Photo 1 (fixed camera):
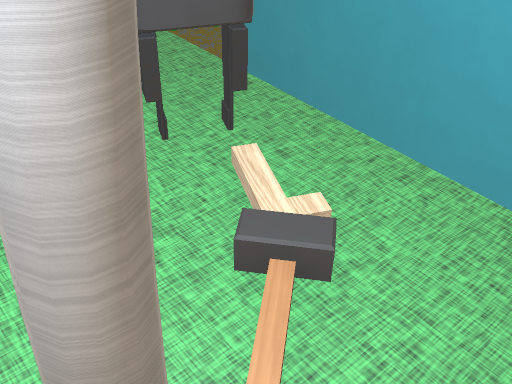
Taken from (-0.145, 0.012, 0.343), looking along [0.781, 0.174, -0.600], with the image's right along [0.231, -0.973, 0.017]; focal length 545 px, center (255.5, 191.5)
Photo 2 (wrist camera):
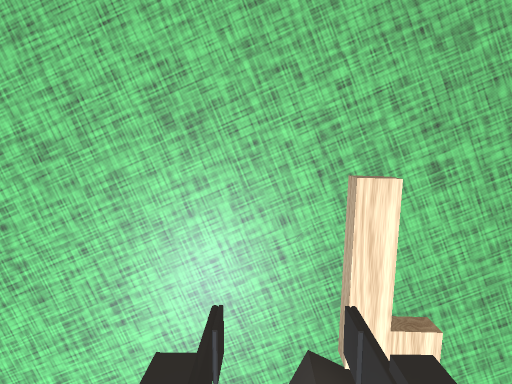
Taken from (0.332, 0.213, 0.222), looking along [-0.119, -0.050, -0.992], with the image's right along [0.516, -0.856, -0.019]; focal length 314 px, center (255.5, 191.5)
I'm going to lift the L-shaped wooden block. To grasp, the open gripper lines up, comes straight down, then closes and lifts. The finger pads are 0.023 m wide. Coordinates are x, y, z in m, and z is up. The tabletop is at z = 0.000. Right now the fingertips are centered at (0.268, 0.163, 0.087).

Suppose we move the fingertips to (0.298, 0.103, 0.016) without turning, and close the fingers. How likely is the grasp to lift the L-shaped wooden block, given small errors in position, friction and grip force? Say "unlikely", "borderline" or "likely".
likely

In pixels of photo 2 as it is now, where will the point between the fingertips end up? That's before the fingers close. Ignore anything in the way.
(374, 278)
